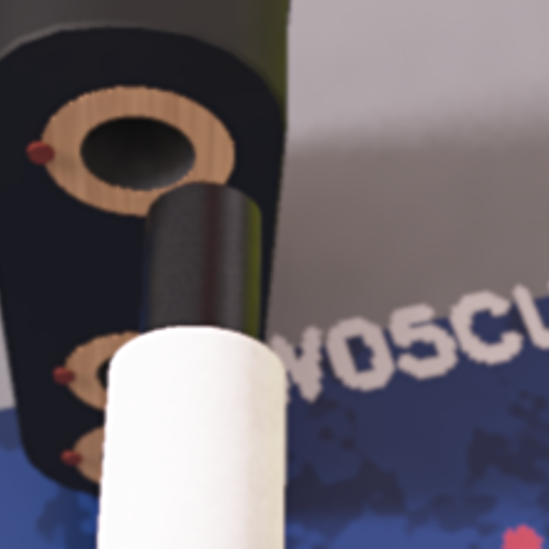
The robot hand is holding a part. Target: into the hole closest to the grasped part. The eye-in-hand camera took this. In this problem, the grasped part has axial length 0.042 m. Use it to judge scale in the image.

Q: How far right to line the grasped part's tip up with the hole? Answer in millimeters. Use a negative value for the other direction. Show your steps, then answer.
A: Tip at (204, 206), hole at (137, 154)
Gap along the axis ≈ 7.7 mm
Pushed straight in, it lands at (207, 121)
Its miss has a component of 67.8 px right
Scale that way ≈ 13.59 px/mm
Offset = 67.8 / 13.59 = 5.0 mm
Answer: -5.0
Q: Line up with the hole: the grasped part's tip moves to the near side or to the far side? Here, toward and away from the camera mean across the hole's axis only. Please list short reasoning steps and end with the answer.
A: Tip at (204, 206), hole at (137, 154)
Gap along the axis ≈ 7.7 mm
Pushed straight in, it lands at (207, 121)
Its miss has a component of 37.0 px to the near side
Scale that way ≈ 9.02 px/mm
Offset = 37.0 / 9.02 = 4.1 mm
Answer: Far side
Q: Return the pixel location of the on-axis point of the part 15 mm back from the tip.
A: (197, 388)
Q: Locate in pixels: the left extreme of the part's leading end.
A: (164, 204)
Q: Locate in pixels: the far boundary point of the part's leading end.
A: (202, 230)
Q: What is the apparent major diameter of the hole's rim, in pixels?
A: 116 px
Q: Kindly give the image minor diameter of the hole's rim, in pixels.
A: 76 px
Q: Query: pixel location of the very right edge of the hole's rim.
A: (196, 157)
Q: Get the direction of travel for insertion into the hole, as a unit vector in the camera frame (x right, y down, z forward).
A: [0.04, -0.89, 0.46]
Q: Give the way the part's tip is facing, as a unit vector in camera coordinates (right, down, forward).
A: [0.04, -0.89, 0.46]
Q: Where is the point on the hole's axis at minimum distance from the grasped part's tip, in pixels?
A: (132, 237)
